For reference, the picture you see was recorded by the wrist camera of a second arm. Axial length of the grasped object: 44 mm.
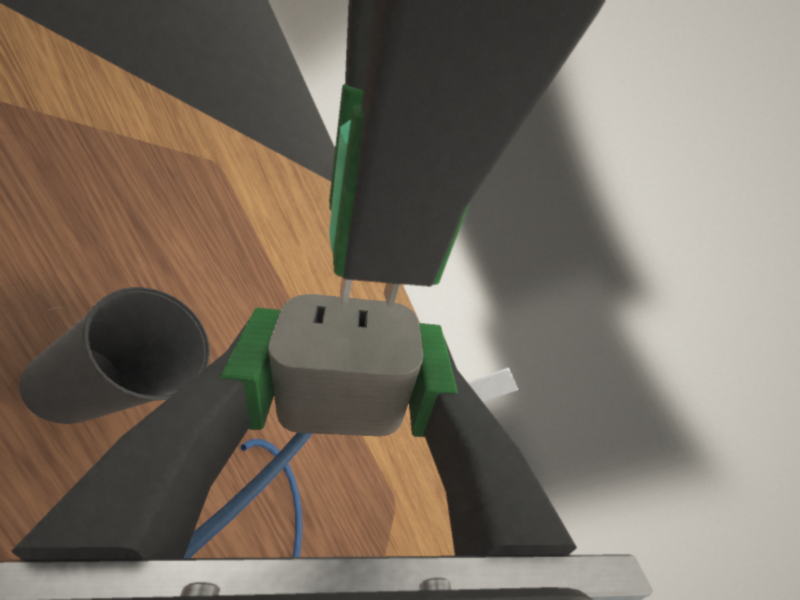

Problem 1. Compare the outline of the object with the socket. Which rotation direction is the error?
Counterclockwise
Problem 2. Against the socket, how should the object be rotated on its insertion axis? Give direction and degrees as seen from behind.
Clockwise 11°
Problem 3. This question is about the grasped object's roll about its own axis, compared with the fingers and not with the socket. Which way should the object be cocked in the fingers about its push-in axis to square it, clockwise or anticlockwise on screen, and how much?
clockwise, 3°
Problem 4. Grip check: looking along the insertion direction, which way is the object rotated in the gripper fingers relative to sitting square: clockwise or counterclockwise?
Counterclockwise
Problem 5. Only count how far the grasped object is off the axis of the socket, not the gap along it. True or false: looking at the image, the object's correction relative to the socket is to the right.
False
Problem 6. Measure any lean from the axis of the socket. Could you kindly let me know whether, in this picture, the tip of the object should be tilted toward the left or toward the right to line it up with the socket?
The tip should be tilted toward the right.
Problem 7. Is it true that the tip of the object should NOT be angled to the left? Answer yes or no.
yes
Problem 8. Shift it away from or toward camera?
Away
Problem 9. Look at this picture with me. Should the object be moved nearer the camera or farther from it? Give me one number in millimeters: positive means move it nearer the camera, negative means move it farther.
-2.1 mm
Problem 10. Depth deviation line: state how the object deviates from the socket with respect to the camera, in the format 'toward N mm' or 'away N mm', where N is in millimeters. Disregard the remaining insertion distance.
toward 2.1 mm
